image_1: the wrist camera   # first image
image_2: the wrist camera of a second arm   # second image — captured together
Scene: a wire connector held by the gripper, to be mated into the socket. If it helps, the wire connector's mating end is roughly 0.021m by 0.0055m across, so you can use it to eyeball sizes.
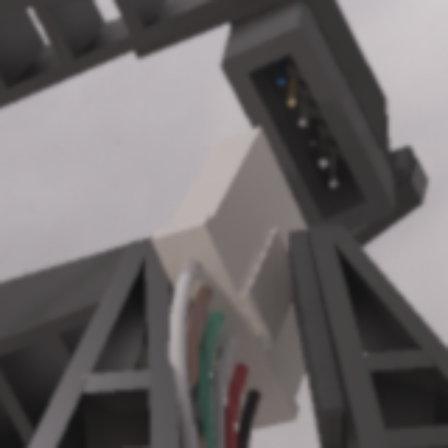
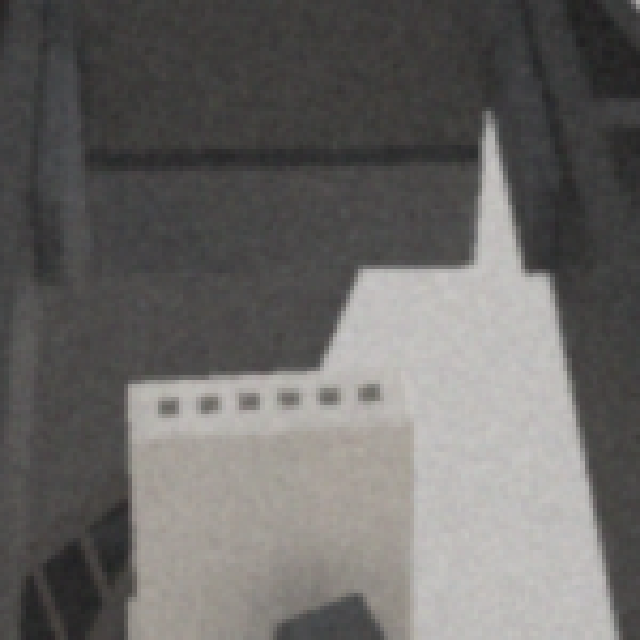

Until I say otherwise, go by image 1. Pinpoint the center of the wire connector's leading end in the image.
(276, 213)
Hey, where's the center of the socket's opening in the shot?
(307, 137)
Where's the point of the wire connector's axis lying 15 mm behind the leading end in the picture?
(246, 281)
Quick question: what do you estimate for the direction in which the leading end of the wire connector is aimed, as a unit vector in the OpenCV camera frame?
[0.29, -0.24, 0.93]
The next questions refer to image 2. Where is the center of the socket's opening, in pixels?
(278, 201)
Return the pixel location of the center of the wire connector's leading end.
(269, 400)
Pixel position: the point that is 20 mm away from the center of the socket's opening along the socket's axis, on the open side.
(274, 374)
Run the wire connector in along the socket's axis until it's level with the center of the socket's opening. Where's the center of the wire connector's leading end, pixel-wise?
(272, 243)
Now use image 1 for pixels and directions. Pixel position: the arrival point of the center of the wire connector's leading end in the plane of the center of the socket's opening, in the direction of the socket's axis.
(283, 152)
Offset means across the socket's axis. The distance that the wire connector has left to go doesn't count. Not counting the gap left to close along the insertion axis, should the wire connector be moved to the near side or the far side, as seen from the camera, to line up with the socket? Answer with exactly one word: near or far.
near
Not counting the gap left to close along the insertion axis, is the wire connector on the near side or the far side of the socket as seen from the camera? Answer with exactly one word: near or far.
far
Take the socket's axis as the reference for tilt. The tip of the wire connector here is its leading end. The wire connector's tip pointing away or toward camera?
toward
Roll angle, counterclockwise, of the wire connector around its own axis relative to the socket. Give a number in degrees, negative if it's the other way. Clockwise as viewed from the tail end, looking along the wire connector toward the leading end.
-3
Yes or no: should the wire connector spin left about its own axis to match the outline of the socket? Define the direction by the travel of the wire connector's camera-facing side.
Yes
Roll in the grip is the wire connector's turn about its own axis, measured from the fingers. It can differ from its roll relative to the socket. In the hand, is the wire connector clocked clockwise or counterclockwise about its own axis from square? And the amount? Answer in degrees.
Counterclockwise, 22 deg
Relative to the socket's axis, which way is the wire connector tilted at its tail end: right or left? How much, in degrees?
Left, 9 deg
